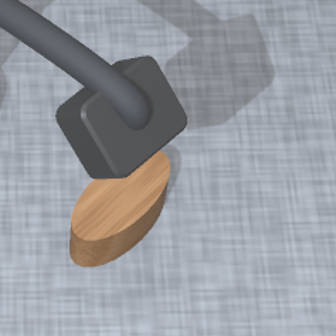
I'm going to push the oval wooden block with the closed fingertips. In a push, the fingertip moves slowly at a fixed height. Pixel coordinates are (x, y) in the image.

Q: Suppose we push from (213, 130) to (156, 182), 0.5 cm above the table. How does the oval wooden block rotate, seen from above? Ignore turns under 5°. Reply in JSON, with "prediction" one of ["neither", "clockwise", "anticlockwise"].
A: {"prediction": "neither"}
